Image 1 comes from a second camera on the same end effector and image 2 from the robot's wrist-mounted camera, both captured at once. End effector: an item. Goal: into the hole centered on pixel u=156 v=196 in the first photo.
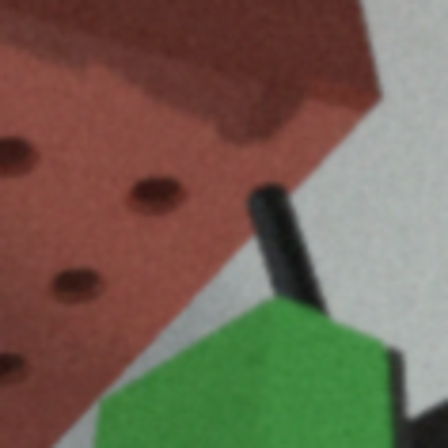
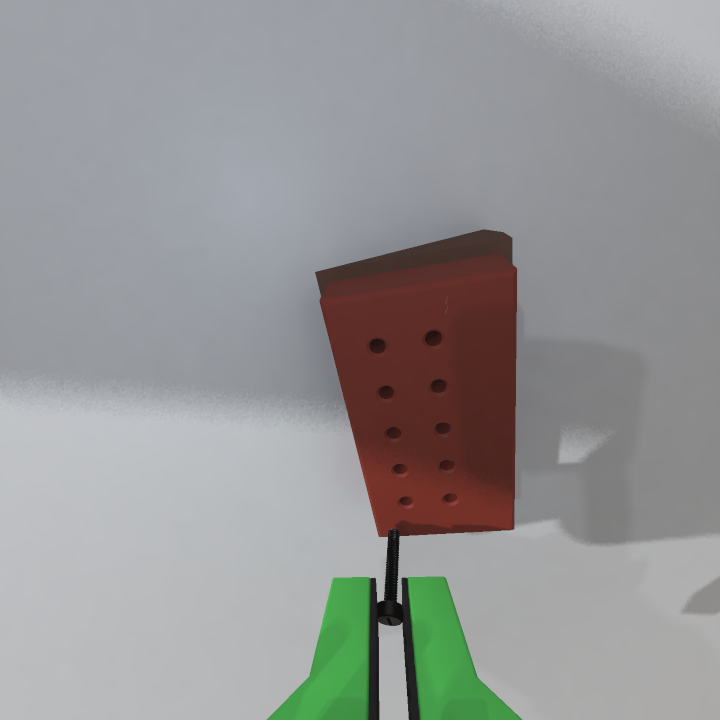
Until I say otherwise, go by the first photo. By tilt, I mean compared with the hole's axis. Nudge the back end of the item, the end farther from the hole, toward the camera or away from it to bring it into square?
Away from it
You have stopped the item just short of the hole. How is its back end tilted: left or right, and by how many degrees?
Right, 7.8°
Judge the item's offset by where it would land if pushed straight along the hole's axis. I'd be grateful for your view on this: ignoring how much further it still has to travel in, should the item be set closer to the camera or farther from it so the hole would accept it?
farther
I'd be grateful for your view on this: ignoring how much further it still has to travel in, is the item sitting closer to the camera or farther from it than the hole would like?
closer
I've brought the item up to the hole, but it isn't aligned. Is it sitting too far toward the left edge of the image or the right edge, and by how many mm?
The right edge, 7.1 mm
